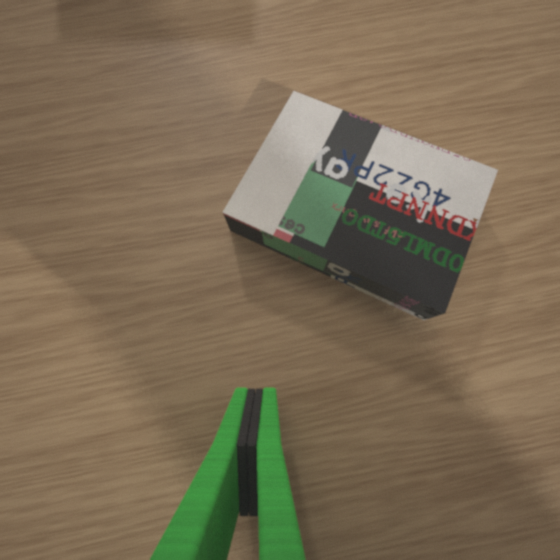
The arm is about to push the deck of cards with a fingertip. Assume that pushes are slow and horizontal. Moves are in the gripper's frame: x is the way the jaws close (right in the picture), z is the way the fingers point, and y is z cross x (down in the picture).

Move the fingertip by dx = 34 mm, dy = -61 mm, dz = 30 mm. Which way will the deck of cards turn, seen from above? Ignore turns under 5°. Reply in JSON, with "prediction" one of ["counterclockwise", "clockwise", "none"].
{"prediction": "none"}
